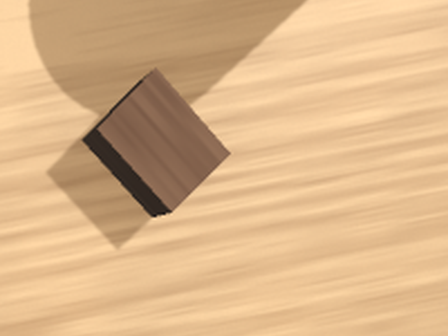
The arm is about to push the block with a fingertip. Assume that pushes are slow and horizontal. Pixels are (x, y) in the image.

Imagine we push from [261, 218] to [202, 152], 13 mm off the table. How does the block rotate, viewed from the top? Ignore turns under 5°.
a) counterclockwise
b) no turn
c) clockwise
a
